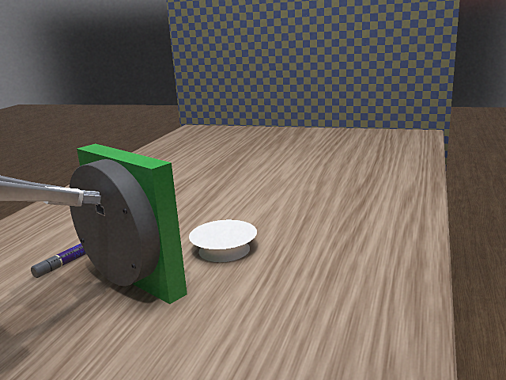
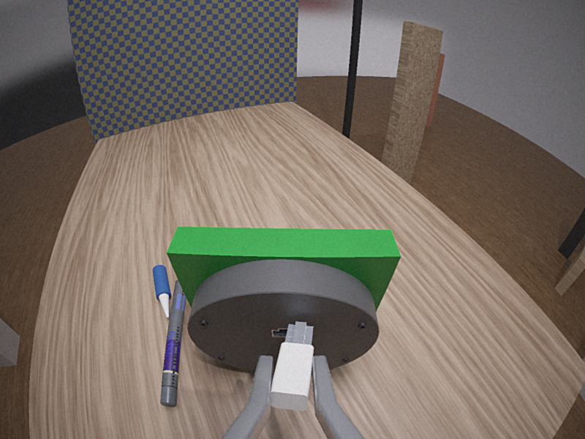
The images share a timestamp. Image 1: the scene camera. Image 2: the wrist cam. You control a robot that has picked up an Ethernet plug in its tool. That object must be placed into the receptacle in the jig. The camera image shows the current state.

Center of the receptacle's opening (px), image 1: (100, 209)
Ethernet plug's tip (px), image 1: (97, 198)
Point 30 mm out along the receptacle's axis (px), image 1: (67, 221)
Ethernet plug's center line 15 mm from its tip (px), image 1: (79, 197)
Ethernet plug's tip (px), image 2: (300, 330)
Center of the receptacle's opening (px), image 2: (284, 333)
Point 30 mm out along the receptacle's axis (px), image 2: (283, 387)
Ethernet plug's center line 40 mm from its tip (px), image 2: (289, 398)
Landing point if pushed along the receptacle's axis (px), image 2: (300, 322)
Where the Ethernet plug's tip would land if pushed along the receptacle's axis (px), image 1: (102, 197)

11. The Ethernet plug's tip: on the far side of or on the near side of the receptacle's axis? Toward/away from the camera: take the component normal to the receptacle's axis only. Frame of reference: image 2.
Near side

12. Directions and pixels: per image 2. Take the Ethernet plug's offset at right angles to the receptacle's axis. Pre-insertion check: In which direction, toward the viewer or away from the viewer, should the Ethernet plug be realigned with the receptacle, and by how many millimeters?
Away from the viewer, 13 mm

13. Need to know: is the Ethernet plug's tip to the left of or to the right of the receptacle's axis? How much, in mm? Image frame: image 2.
Right, 8 mm

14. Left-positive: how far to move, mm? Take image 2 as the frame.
8 mm

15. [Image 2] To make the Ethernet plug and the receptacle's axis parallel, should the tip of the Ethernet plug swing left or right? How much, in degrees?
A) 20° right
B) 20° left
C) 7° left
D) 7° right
C

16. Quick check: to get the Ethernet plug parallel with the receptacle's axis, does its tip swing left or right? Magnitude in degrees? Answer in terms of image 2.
Left, 7°

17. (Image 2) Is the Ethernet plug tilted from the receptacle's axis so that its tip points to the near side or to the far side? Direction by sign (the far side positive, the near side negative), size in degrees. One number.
+20

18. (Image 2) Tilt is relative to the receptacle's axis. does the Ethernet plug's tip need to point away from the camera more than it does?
no
